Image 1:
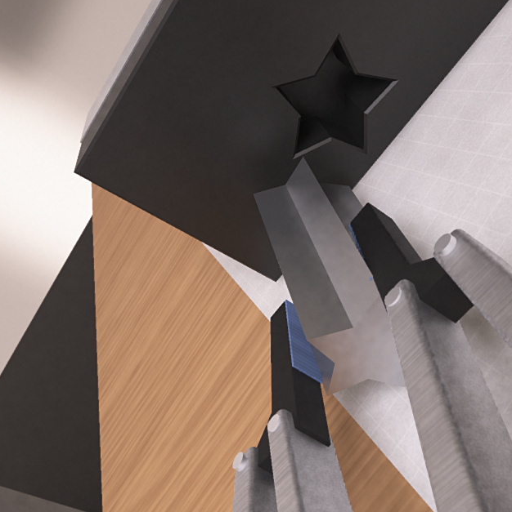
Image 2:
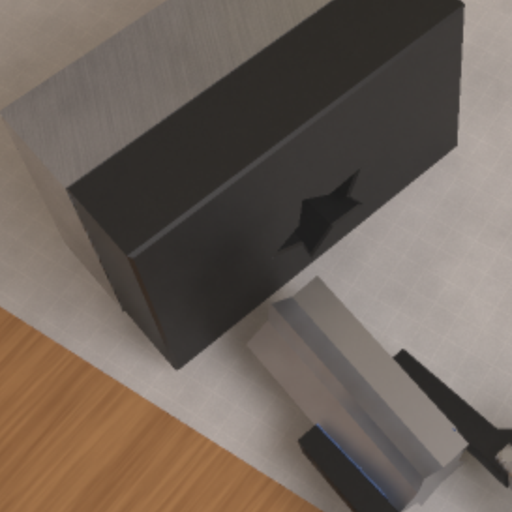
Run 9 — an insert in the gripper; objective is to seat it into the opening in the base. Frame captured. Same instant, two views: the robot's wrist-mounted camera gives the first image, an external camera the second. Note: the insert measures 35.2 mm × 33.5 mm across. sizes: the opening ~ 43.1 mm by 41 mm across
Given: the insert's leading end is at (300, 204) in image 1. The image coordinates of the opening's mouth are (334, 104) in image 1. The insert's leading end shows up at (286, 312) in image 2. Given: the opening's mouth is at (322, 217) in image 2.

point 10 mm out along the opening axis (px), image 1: (341, 113)
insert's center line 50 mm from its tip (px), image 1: (339, 282)
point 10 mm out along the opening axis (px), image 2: (340, 235)
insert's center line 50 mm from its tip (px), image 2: (376, 414)
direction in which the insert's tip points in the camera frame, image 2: [-0.66, -0.64, 0.39]
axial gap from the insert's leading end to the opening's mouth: 18.2 mm
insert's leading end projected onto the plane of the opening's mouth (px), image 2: (255, 278)
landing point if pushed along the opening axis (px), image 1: (290, 183)
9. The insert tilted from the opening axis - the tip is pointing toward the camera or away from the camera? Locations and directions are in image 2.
toward
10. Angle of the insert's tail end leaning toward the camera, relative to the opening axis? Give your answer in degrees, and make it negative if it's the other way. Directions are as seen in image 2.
-2
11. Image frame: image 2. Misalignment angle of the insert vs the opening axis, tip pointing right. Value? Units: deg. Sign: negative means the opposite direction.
1
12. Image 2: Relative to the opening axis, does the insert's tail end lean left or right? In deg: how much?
left, 1°
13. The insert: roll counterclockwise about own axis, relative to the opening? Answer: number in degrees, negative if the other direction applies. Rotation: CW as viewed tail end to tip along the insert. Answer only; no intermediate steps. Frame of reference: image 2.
0
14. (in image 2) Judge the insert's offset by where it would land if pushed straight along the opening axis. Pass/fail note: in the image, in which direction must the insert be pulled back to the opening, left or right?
Right
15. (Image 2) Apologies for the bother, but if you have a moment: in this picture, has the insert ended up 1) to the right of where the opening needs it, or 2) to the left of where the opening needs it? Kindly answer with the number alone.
2
